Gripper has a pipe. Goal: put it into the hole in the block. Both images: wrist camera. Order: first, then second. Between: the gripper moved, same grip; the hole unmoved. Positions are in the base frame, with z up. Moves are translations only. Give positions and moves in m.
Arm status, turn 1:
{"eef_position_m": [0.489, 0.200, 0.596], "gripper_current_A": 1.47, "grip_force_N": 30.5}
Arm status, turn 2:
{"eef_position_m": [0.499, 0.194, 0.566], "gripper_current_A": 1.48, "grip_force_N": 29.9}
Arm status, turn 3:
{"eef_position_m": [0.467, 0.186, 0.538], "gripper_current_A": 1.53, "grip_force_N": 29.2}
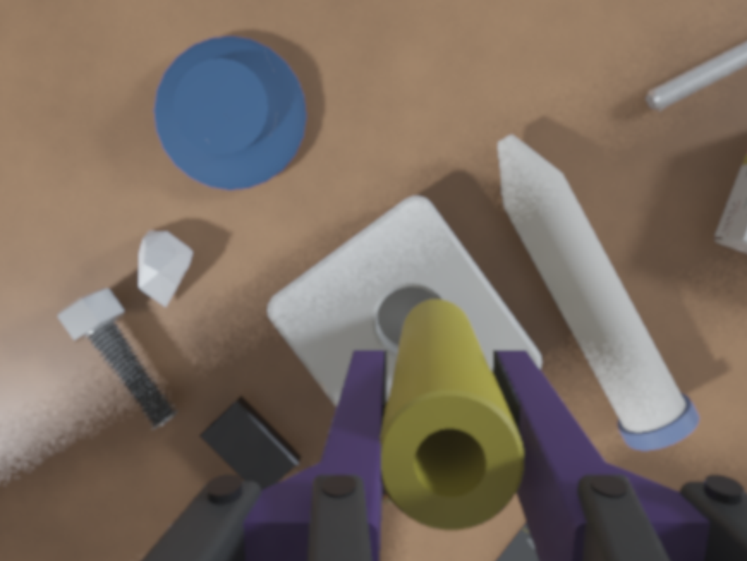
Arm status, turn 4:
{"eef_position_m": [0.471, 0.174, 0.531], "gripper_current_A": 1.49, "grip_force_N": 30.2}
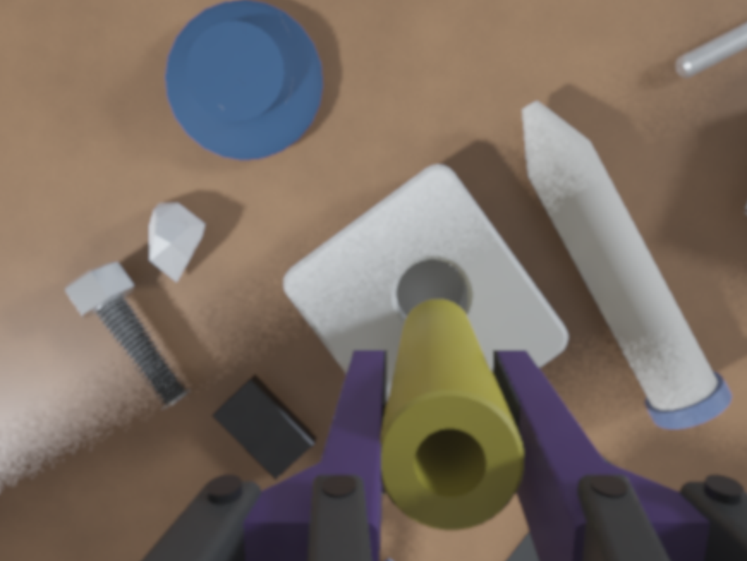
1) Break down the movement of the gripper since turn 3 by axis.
[0.004, -0.012, -0.007]
